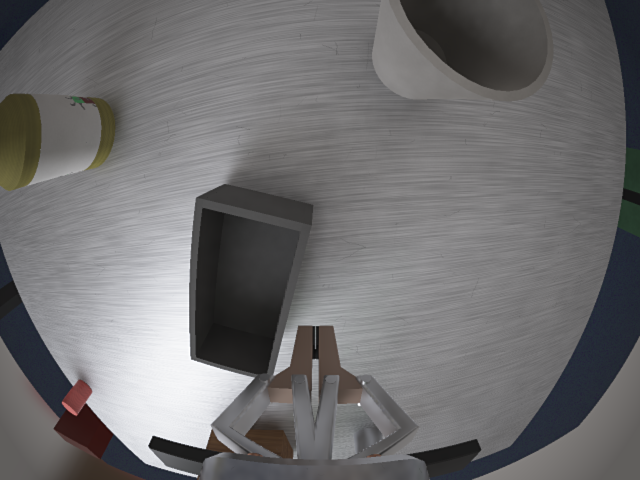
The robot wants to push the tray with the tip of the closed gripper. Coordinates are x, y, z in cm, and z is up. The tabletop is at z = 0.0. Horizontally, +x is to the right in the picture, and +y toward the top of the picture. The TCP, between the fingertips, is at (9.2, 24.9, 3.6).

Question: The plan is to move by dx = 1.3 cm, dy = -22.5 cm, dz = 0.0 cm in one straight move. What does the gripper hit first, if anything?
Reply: Nothing

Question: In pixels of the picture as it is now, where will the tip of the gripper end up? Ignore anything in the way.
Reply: (329, 473)
